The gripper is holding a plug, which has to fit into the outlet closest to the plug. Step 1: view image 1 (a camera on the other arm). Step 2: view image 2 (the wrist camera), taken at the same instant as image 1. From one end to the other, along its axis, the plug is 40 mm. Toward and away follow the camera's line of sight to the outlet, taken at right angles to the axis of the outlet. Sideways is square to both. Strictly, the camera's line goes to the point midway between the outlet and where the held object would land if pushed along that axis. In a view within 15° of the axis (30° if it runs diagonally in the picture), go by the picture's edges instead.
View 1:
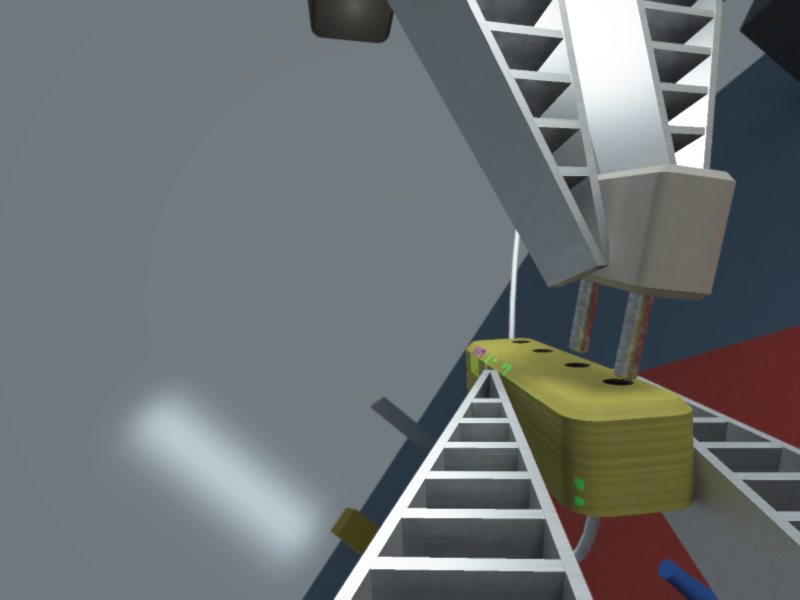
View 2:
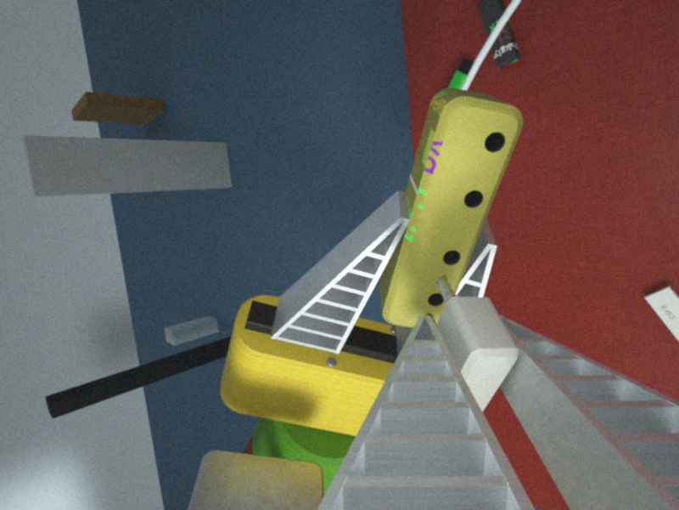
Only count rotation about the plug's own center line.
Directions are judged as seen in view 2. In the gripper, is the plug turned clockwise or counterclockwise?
clockwise
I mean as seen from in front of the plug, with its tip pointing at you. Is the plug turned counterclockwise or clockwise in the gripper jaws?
counterclockwise
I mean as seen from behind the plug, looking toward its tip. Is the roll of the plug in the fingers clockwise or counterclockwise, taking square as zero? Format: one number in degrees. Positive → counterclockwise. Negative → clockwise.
-10
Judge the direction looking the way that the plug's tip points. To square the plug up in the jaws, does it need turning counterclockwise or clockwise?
counterclockwise
